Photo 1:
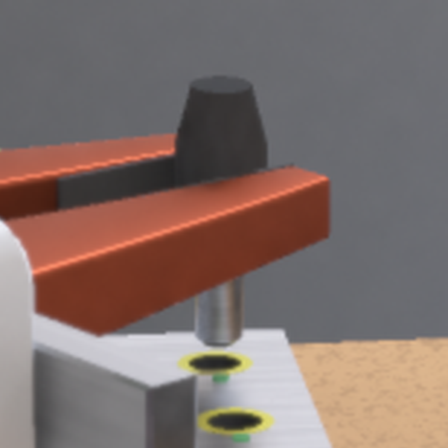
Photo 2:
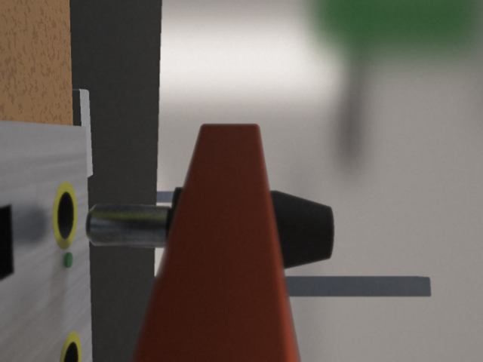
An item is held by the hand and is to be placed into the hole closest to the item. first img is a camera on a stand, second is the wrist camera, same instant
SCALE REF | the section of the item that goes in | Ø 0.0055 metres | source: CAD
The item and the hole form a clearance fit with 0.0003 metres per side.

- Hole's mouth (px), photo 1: (214, 363)
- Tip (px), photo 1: (218, 341)
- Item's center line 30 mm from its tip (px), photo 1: (221, 93)
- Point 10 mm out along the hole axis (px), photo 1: (215, 281)
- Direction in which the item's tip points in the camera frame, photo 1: [-0.06, 0.95, 0.31]
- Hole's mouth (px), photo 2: (65, 215)
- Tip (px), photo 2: (90, 224)
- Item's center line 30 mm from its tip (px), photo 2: (320, 232)
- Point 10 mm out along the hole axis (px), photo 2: (143, 215)
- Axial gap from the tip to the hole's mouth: 3 mm
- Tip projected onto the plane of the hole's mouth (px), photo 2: (66, 224)
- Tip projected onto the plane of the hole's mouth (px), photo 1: (218, 366)

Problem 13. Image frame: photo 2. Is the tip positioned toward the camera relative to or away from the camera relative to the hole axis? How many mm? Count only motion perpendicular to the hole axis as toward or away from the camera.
0 mm

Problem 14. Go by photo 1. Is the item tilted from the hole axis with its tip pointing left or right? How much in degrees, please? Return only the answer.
Left, 1°

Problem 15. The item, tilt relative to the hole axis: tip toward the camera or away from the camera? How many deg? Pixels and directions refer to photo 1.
Away, 2°

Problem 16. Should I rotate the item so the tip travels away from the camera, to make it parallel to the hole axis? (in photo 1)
No

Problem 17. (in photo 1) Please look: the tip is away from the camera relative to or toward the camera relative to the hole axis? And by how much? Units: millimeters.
Toward, 1 mm

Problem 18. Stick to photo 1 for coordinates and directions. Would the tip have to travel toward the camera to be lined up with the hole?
No
